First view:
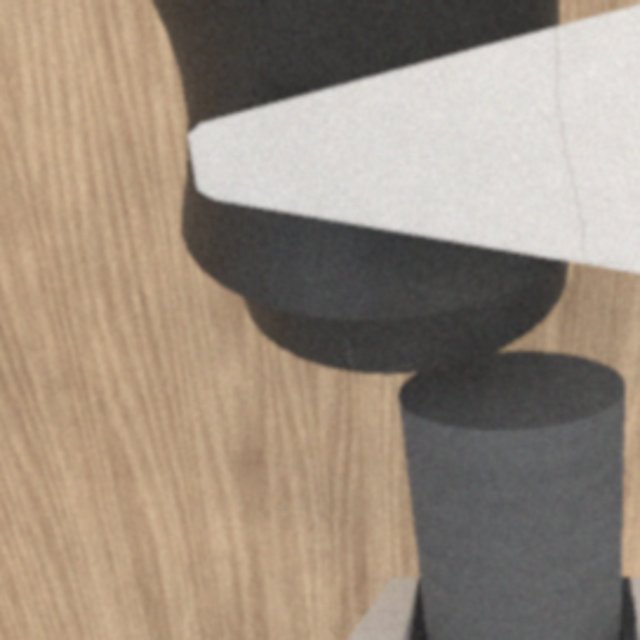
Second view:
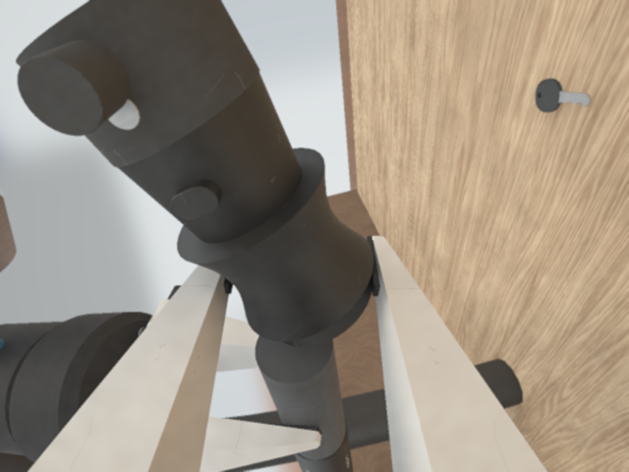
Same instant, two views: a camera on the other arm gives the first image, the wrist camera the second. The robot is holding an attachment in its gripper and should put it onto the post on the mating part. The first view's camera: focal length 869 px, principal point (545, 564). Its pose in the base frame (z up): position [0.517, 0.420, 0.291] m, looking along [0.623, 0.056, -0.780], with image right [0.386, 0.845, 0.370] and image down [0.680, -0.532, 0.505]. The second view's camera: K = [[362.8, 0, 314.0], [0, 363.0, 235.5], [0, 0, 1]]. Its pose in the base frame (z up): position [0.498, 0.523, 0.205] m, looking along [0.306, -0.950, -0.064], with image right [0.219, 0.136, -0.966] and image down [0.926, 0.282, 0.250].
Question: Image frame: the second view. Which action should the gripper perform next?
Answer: Tilt the attachment's rear end 19° right and 7° towards the camera, pivoting on its leading end. Shift the attachment 0.0102 m left and 0.0073 m towards the camera. Then slide it straight on.
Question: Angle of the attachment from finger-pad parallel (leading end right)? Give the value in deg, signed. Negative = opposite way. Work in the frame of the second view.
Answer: 27
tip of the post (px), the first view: (512, 386)
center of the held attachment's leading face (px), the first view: (407, 272)
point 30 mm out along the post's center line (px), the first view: (494, 38)
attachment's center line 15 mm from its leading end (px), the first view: (384, 122)
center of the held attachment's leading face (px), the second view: (319, 296)
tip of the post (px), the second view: (293, 345)
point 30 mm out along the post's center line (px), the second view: (274, 275)
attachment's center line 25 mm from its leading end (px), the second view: (275, 236)
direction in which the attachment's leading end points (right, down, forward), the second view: [0.45, 0.70, 0.56]
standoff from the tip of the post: 0.0098 m
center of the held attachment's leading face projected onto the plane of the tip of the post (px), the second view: (322, 316)
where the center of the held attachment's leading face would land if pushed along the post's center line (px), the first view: (417, 366)
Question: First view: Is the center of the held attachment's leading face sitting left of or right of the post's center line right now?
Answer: left
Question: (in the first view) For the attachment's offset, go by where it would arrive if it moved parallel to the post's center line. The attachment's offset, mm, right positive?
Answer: -9.6 mm
